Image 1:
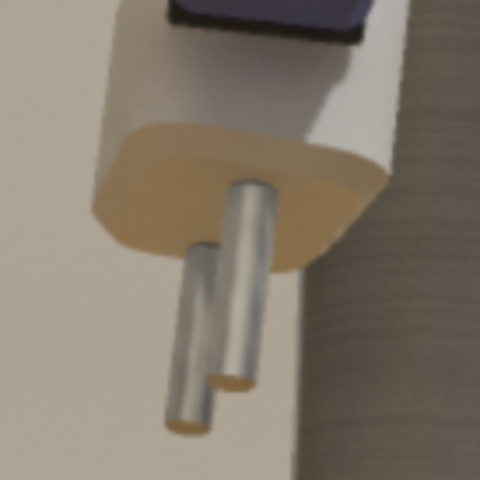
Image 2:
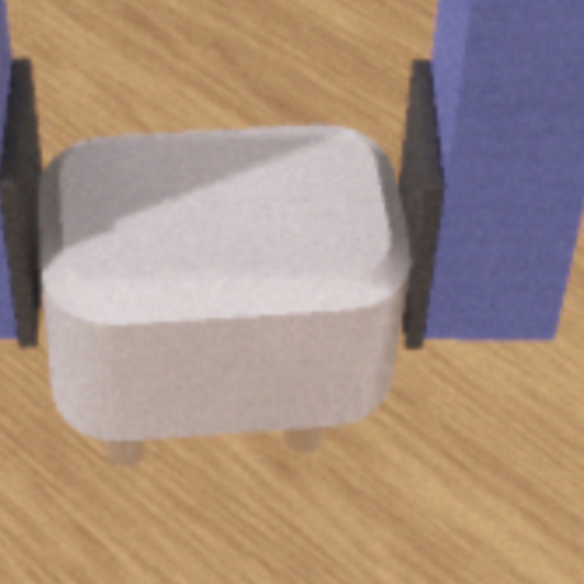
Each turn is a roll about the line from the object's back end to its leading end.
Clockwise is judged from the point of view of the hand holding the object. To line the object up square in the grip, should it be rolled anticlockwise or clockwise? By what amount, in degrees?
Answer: Clockwise, 5.7°
